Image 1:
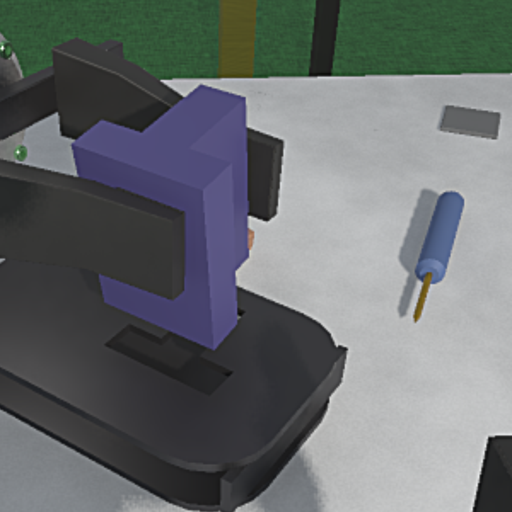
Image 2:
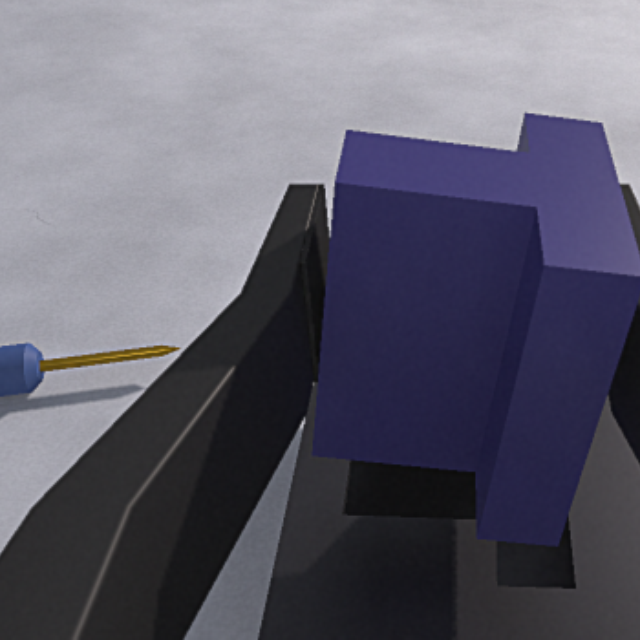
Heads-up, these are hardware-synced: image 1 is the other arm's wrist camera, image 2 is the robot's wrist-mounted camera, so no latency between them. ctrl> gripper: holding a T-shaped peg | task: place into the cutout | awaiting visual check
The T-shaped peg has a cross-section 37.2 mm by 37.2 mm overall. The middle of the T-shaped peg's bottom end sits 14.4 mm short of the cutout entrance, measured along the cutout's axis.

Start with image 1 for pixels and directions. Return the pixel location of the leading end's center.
(195, 286)
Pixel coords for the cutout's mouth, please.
(192, 335)
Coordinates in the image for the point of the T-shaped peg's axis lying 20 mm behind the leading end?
(190, 229)
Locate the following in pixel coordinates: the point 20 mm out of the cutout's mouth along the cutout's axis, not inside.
(192, 279)
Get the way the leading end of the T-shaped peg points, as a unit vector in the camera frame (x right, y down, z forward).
[0.04, 0.61, 0.79]
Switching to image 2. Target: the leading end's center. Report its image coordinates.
(433, 434)
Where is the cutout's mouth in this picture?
(456, 484)
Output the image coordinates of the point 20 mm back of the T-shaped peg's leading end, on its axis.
(450, 341)
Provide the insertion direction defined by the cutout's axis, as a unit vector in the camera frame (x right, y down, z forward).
[-0.03, 0.85, 0.53]
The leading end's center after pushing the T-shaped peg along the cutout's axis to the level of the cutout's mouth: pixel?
(432, 493)
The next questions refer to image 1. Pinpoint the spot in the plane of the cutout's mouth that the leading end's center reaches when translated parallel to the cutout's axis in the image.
(195, 325)
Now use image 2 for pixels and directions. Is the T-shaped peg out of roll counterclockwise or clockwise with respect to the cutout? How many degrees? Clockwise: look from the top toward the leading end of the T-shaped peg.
0.9° counterclockwise
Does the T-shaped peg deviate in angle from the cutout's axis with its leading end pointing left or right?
left
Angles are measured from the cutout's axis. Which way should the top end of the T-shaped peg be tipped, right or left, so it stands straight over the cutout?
It should be tipped left.
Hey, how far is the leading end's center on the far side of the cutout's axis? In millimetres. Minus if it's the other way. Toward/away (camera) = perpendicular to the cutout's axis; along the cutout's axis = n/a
-2.0
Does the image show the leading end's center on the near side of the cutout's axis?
yes
